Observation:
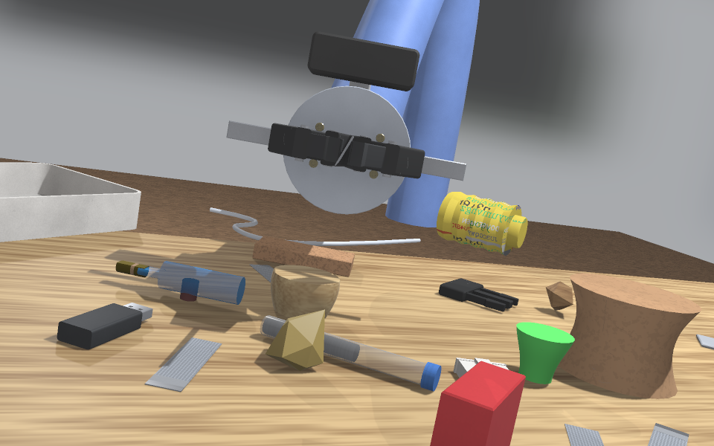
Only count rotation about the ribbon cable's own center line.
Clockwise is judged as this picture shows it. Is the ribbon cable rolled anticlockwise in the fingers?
No
